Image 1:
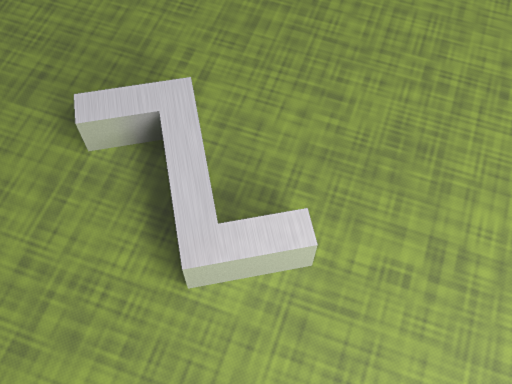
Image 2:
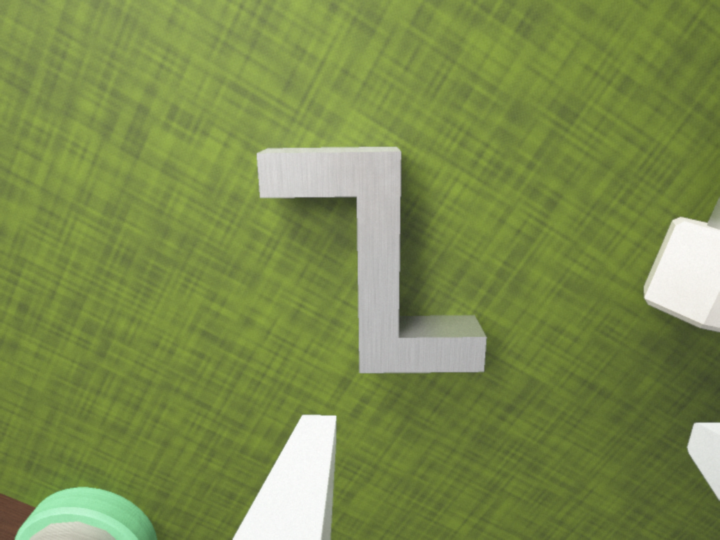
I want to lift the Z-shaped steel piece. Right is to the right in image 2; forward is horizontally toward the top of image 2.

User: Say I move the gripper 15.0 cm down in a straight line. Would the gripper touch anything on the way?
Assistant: No
